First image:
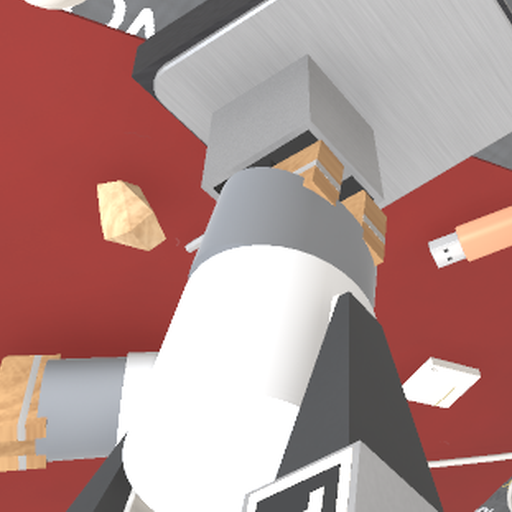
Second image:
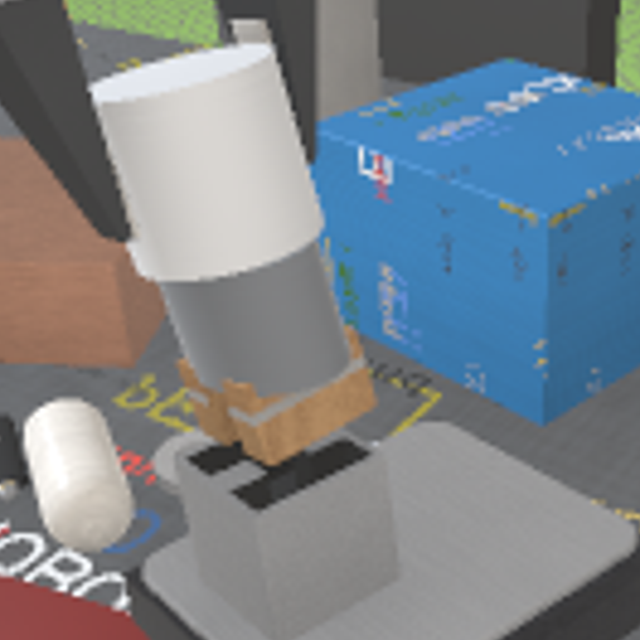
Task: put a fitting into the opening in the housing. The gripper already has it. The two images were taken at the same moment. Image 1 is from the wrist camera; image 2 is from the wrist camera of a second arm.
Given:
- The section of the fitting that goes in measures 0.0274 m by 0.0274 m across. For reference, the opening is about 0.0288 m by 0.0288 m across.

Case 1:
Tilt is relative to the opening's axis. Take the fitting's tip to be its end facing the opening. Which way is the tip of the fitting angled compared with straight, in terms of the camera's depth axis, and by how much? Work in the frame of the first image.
Away from the camera, 4°
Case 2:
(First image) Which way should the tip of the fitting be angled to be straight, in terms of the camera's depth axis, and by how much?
Toward the camera, 4°
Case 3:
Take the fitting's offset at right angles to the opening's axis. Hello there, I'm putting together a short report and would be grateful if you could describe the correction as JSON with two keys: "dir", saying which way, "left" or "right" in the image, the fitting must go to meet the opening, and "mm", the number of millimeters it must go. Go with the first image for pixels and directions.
{"dir": "left", "mm": 3.3}
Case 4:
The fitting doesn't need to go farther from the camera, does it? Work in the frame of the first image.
Yes, it does.
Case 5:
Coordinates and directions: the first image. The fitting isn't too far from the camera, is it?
No, it isn't.
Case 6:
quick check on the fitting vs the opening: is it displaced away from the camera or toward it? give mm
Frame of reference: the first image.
toward the camera, 2.9 mm
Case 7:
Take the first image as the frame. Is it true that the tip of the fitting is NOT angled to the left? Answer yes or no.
yes
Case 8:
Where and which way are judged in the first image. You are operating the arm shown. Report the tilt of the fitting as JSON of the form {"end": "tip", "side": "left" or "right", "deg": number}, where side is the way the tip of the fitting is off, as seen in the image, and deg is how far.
{"end": "tip", "side": "right", "deg": 9}
